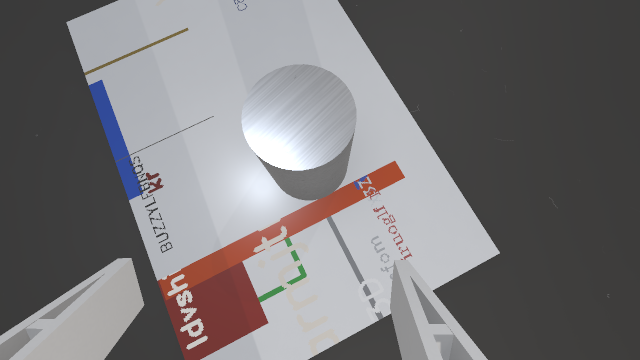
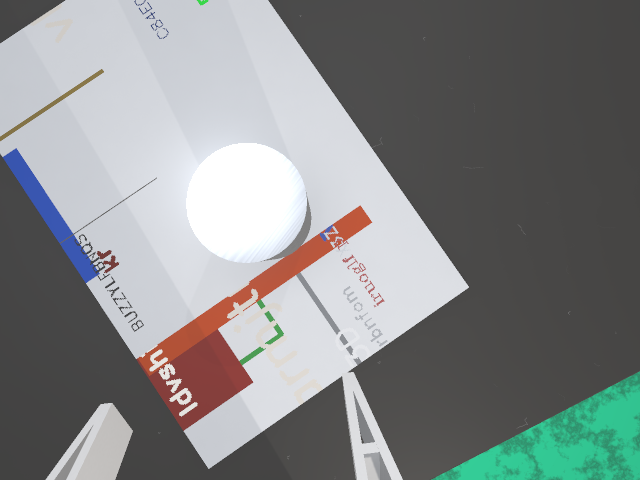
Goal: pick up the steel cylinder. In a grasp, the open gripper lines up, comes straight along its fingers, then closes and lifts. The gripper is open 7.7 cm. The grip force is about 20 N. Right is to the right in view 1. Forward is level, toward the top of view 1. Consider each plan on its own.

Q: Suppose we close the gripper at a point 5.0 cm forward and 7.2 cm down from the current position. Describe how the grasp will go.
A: It slips out as the fingers close.

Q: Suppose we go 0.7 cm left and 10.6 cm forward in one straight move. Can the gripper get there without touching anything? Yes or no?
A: Yes

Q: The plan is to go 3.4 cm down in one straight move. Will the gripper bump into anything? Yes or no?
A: No

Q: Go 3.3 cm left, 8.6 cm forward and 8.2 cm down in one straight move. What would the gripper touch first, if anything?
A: The steel cylinder

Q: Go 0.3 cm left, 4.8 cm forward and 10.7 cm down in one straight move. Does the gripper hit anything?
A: No
